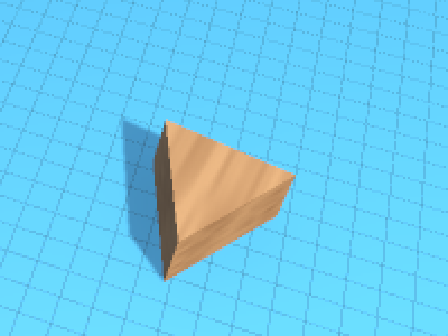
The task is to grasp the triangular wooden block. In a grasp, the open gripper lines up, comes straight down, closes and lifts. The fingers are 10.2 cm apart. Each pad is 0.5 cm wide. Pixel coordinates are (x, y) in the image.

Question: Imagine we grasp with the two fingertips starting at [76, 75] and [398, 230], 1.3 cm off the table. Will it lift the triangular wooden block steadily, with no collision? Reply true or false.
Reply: false
